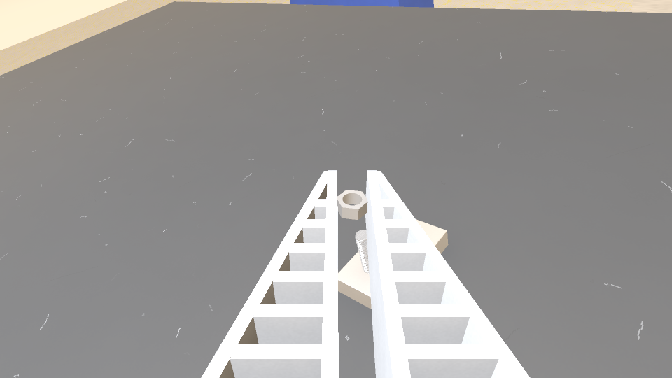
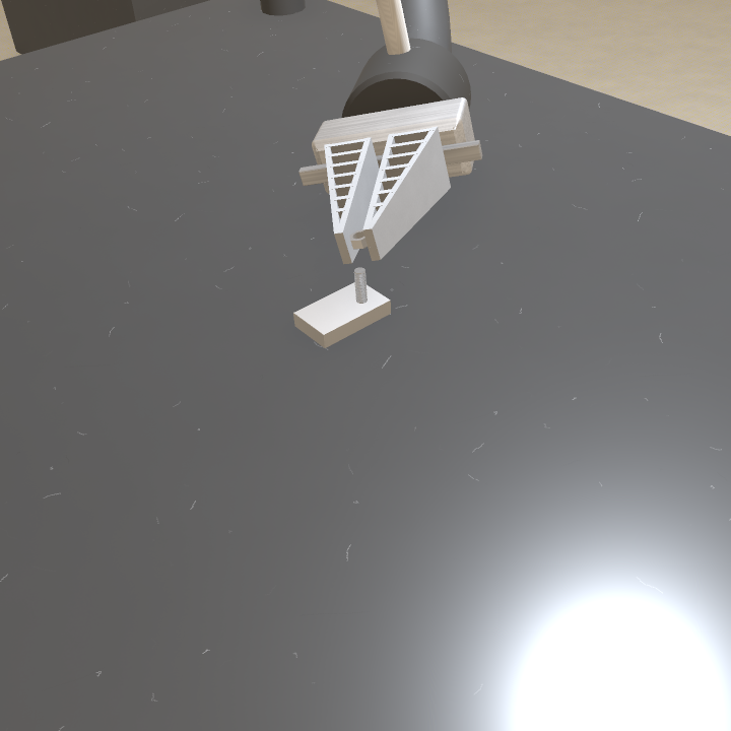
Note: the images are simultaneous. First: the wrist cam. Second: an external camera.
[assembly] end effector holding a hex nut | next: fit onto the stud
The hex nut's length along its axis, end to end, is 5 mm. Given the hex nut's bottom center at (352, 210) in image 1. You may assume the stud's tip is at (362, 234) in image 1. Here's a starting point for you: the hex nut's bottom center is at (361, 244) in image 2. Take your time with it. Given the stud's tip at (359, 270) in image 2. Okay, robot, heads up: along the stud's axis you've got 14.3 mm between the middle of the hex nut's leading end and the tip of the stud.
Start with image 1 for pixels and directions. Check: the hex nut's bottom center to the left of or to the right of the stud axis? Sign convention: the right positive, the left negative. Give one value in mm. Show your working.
Bottom at (352, 210), stud at (362, 234)
Gap along the axis ≈ 14.3 mm
Pushed straight on, it lands at (358, 239)
Its miss has a component of 4.7 px to the left
Scale that way ≈ 2.72 px/mm
Offset = 4.7 / 2.72 = 1.7 mm
=> -1.7
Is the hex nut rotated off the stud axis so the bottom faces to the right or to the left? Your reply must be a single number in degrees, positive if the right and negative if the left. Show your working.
Bottom at (352, 210)
10 mm back along its center line: (352, 187)
If it were straight, that would be at (346, 188)
The difference has a component of 5.9 px to the right
At about 3.0 px/mm, that's 5.9 / 3.0 = 2.0 mm
Its rear end leans asin(2.0 / 10) = 12° that way, so its bottom points to the left
=> -12
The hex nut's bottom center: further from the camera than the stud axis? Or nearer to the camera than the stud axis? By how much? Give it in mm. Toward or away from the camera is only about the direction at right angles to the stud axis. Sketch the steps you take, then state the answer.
Image 1: bottom at (352, 210), stud at (362, 234)
Image 2: bottom at (361, 244), stud at (359, 270)
Let g be the gap along the axis, d the offset away from image 1's camera, and s the offset to the right in image 1
s ≈ -1.7 mm
In image 1 it looks 9.0 mm out along the axis: 0.72 g + 0.69 d + 0.01 s = 9.0
In image 2 it looks 12.9 mm out along the axis: 0.84 g - 0.54 d + 0.06 s = 12.9
Solving: g = 14.3 mm, d = -1.8 mm
=> Nearer, 1.8 mm
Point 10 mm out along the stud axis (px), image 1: (358, 214)
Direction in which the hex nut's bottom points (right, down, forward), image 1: [0.00, 0.79, 0.61]
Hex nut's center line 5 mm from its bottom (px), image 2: (359, 235)
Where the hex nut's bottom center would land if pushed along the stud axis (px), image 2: (363, 268)
